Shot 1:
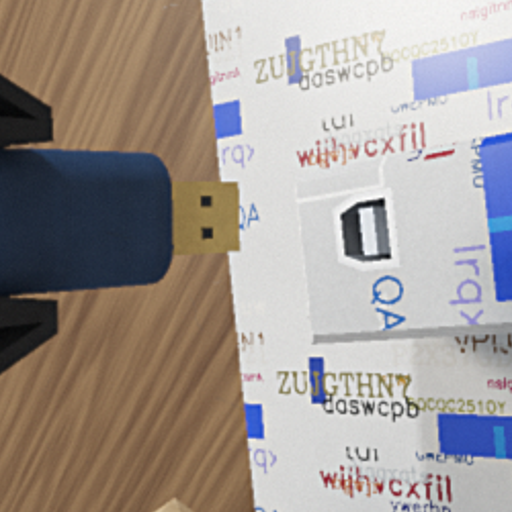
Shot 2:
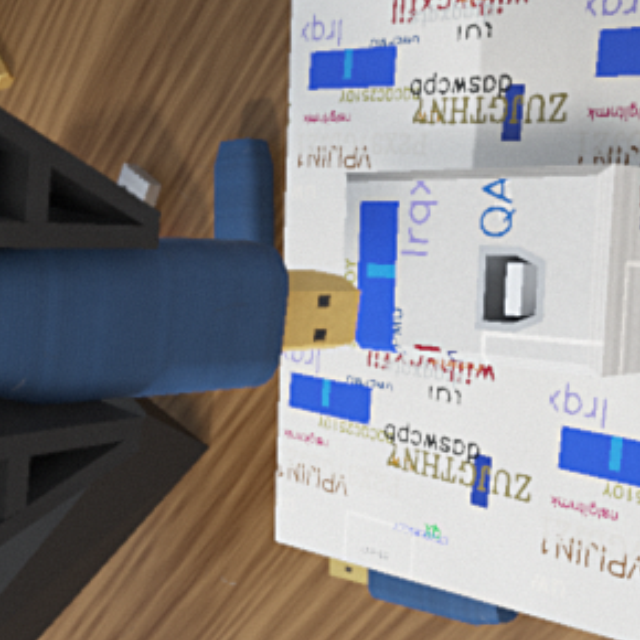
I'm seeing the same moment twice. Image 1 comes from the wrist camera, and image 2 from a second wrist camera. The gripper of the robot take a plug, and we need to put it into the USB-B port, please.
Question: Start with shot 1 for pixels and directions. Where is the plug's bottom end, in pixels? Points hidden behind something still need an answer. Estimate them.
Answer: (217, 217)
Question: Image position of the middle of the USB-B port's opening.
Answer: (365, 231)
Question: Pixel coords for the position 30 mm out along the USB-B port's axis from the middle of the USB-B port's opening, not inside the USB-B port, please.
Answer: (215, 237)
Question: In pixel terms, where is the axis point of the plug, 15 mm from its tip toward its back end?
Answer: (121, 219)
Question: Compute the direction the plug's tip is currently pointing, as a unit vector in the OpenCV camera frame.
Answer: [0.72, -0.05, 0.69]
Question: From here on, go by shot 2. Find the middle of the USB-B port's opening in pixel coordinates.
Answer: (510, 289)
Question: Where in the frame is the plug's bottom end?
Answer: (333, 311)
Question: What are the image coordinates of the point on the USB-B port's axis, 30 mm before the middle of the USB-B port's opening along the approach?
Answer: (349, 290)
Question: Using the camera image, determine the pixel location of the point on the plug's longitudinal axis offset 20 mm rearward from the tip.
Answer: (191, 314)
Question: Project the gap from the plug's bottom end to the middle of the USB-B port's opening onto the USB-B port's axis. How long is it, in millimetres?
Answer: 31 mm
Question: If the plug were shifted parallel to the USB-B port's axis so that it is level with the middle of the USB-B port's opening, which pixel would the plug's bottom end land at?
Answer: (499, 307)
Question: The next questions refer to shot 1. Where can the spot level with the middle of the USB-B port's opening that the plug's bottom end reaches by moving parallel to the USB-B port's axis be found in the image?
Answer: (371, 213)
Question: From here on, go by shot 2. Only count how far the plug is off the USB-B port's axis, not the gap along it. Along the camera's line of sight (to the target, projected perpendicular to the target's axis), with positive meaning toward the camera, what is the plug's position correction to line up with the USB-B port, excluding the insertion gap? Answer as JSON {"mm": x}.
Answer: {"mm": 2}
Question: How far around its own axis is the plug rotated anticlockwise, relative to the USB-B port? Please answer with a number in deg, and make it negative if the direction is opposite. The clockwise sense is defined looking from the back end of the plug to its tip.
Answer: -7
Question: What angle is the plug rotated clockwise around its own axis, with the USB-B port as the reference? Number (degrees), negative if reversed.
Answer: 7
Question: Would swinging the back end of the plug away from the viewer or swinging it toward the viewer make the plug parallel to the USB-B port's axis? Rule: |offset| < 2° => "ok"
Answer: ok
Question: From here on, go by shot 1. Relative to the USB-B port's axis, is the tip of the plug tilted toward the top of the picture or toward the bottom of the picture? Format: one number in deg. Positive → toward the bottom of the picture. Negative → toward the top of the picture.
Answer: 0
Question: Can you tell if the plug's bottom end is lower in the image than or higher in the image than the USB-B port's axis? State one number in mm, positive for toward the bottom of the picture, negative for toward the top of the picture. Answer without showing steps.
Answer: -2
